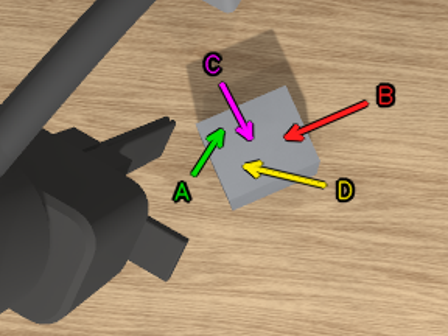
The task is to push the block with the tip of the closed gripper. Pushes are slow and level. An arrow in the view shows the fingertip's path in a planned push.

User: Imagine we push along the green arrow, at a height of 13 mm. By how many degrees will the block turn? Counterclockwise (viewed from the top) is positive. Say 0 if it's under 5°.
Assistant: -29
